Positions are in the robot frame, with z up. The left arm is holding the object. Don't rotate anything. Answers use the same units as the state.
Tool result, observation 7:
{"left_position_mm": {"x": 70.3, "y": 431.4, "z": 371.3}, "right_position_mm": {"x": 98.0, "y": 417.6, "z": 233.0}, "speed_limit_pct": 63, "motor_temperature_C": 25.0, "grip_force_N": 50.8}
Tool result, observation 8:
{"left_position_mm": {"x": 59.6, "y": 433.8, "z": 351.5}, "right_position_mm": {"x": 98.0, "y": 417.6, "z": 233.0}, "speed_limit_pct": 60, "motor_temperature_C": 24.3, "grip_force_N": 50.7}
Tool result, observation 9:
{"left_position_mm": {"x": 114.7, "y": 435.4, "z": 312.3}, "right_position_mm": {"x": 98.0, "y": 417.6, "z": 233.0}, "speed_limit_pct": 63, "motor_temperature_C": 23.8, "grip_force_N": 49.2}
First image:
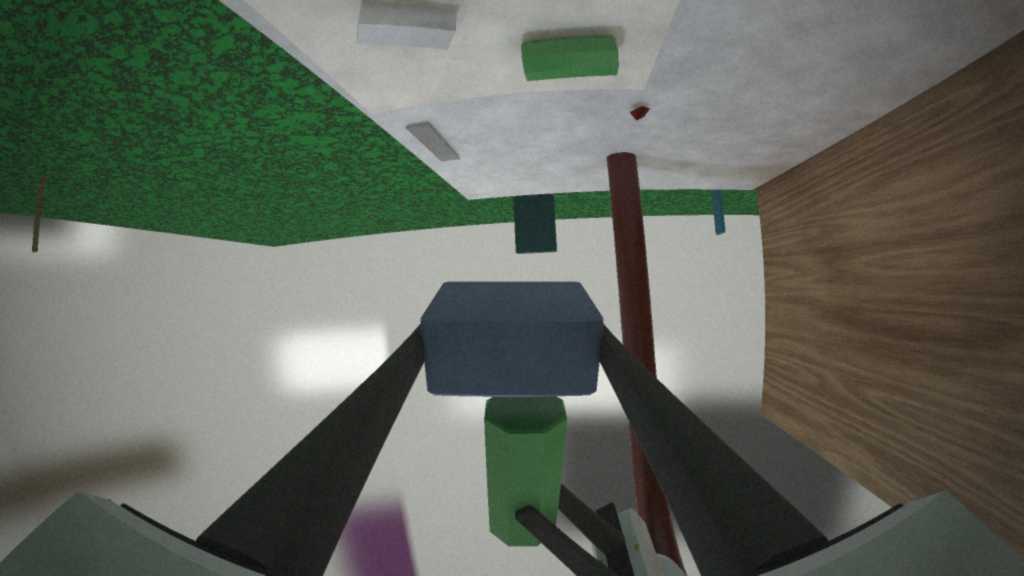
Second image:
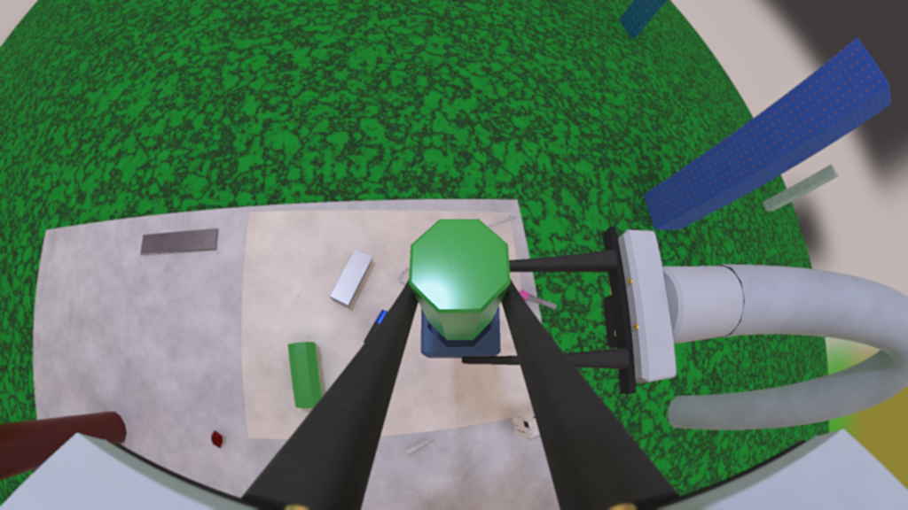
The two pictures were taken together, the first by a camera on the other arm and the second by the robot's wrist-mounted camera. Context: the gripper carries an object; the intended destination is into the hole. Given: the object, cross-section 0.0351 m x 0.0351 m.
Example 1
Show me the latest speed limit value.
63%
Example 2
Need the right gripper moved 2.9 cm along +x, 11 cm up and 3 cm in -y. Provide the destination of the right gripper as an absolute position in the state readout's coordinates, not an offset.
{"x": 127.0, "y": 387.6, "z": 343.0}
